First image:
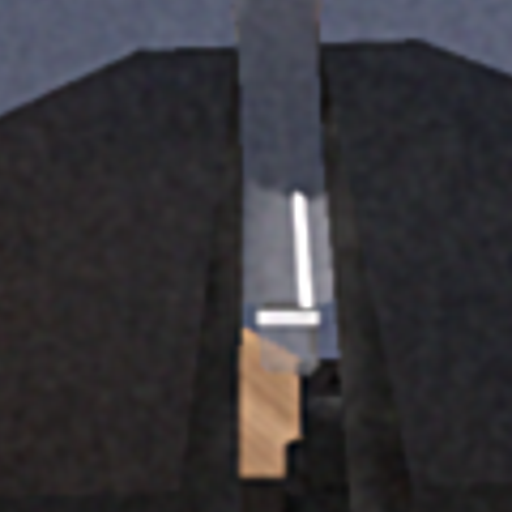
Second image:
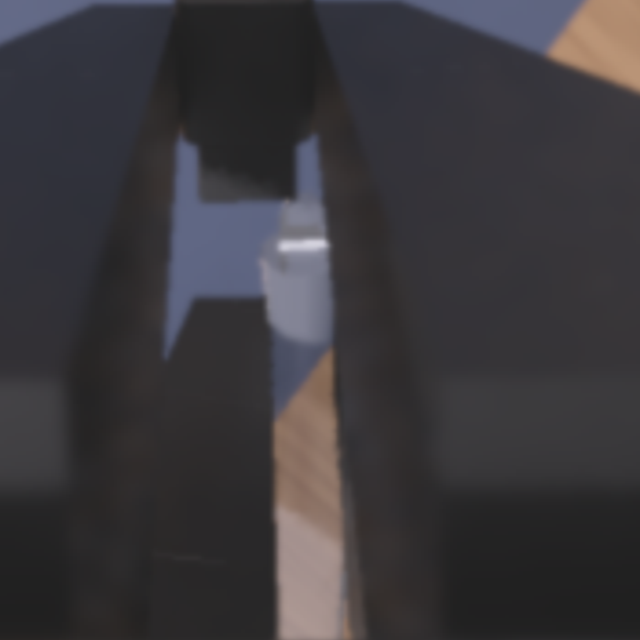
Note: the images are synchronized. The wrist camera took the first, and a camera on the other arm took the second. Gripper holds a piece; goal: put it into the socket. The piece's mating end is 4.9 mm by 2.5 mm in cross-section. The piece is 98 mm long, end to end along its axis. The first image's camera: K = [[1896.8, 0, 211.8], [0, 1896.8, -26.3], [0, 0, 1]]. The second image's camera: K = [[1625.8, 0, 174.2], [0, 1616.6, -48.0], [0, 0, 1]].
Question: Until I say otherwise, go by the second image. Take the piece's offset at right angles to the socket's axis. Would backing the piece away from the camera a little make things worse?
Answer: No
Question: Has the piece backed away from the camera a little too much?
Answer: No
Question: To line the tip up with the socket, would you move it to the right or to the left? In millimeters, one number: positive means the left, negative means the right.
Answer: 5.5
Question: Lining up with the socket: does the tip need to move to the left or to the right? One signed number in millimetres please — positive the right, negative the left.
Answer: -5.5
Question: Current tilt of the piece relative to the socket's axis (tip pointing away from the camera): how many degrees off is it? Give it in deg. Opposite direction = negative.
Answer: 0
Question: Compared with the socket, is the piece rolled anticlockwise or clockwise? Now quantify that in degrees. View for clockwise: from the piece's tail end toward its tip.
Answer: Unclear from this view: somewhere between 23° clockwise and 6° anticlockwise. A closer look or another angle would help.
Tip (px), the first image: (290, 367)
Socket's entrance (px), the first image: (356, 377)
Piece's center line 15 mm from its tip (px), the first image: (284, 197)
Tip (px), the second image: (303, 197)
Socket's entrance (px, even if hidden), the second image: (248, 179)
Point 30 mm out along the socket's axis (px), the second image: (252, 399)
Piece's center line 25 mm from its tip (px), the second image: (303, 382)
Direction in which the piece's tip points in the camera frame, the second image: [-0.04, -0.87, -0.49]
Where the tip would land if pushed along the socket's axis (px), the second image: (303, 185)
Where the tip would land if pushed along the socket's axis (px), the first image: (291, 384)
